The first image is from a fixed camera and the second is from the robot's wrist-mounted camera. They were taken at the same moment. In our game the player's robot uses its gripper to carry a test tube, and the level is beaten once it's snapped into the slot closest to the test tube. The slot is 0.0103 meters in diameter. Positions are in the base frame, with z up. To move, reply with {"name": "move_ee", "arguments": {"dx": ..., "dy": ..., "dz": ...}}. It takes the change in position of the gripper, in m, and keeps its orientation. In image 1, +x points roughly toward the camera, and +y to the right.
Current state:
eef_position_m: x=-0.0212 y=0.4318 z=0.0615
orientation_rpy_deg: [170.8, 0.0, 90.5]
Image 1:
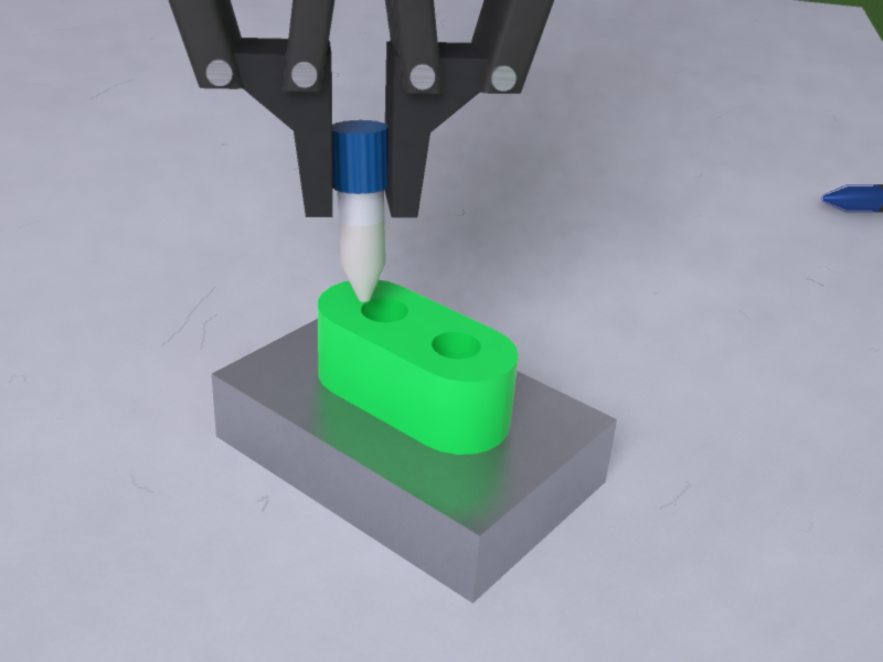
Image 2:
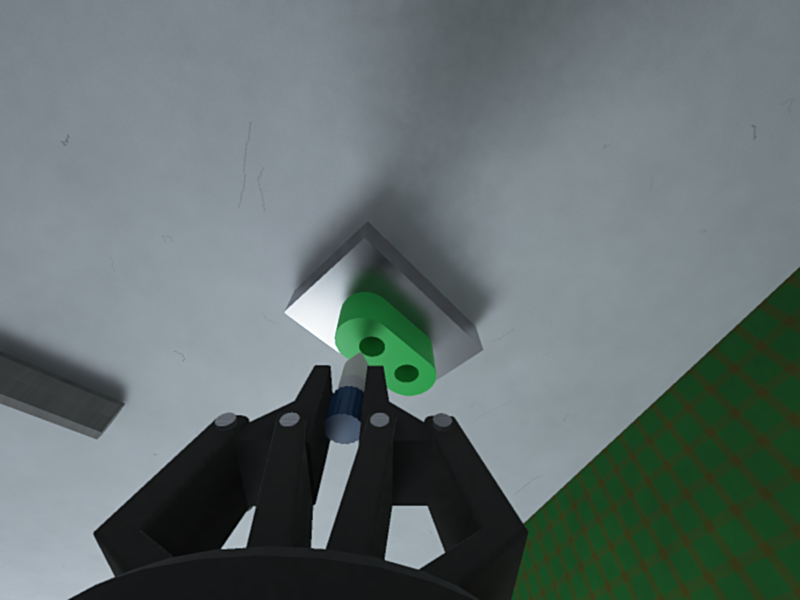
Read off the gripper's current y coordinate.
0.4318
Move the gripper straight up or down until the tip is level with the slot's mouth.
{"name": "move_ee", "arguments": {"dx": 0.0000, "dy": 0.0000, "dz": -0.0034}}
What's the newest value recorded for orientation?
[170.8, 0.0, 90.5]
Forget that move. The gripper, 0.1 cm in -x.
{"name": "move_ee", "arguments": {"dx": -0.0010, "dy": 0.0000, "dz": 0.0000}}
